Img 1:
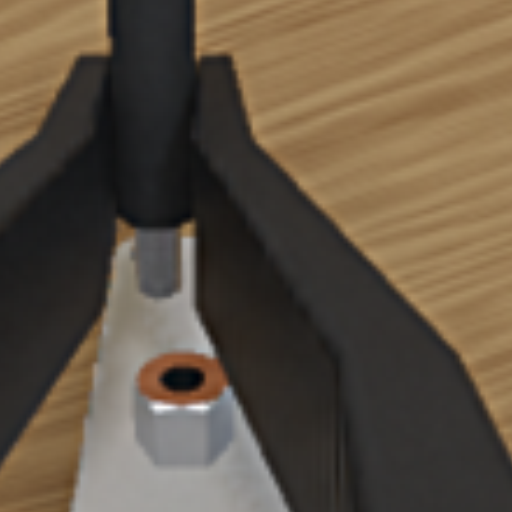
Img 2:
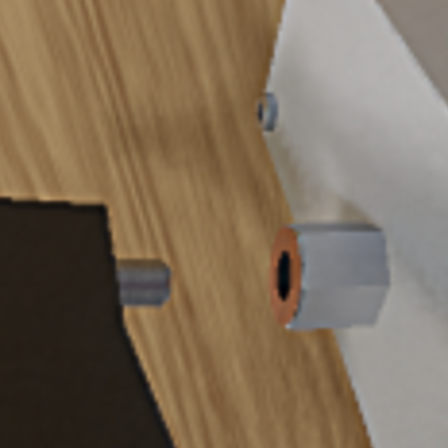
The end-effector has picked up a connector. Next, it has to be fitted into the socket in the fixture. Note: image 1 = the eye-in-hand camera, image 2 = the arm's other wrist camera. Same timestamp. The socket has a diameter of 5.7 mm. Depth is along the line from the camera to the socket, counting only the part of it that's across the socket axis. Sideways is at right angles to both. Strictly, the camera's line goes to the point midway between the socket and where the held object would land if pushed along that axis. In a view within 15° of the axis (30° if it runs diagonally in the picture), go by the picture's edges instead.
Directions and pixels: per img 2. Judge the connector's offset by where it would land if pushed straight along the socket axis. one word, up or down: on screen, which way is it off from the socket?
down

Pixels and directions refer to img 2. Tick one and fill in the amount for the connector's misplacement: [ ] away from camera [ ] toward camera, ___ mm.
Away from camera, 2.7 mm

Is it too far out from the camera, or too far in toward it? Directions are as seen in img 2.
Too far out from the camera, 2.7 mm.
